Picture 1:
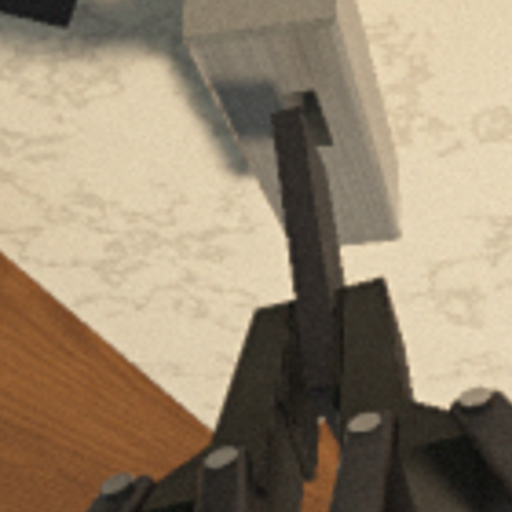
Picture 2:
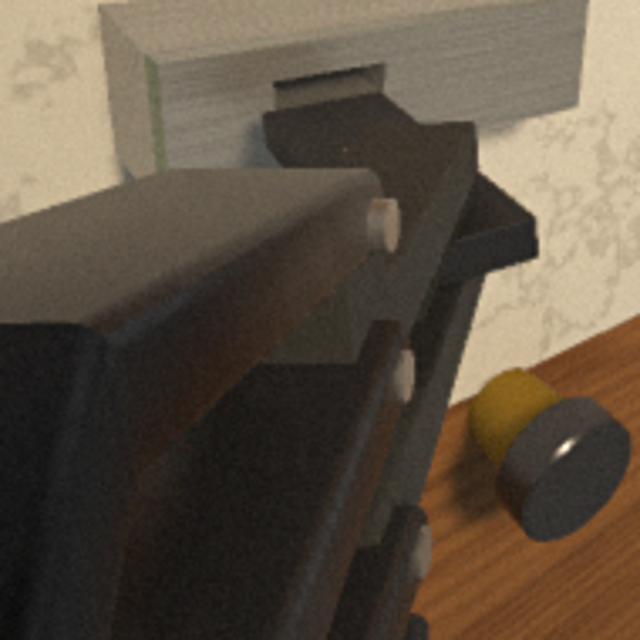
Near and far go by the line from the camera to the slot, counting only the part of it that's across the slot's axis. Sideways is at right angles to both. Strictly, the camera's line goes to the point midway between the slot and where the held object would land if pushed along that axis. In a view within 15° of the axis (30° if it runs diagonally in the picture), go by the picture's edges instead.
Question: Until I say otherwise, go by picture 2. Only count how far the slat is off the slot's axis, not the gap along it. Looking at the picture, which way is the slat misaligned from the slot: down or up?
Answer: Down

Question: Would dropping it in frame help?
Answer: No

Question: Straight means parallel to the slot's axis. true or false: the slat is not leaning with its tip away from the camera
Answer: false

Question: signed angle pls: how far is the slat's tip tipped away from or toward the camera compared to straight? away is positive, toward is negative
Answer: +12°

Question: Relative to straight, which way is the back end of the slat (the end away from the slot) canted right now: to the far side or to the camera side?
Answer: Camera side

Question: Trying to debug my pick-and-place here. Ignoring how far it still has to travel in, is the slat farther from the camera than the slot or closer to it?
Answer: Closer

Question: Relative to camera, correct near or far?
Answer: Far

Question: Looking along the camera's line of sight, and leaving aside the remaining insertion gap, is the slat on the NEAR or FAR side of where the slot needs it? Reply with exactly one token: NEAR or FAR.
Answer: NEAR
